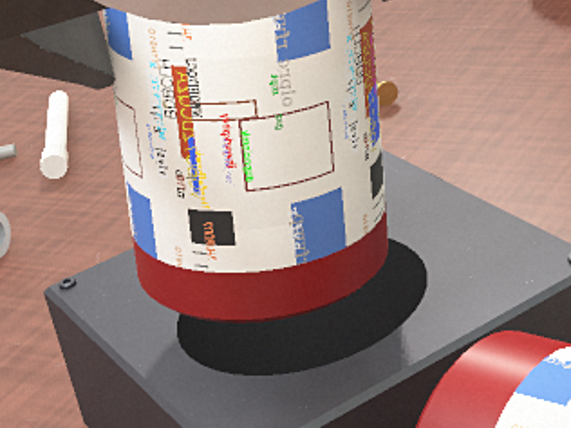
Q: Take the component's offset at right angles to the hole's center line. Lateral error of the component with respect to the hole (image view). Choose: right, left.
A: Left
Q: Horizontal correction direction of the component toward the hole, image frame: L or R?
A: R
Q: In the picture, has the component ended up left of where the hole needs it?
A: Yes
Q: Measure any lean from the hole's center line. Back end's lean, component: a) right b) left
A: a
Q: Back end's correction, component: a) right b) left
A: b
